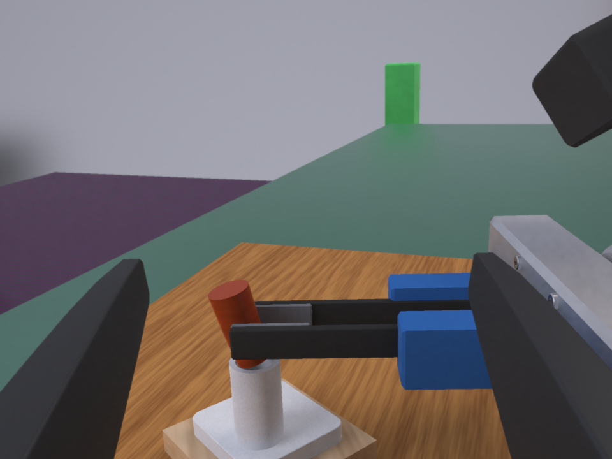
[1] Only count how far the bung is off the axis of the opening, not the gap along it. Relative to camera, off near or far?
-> Near
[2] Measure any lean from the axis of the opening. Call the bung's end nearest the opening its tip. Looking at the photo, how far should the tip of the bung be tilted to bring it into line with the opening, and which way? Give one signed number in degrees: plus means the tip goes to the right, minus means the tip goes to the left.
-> -14°
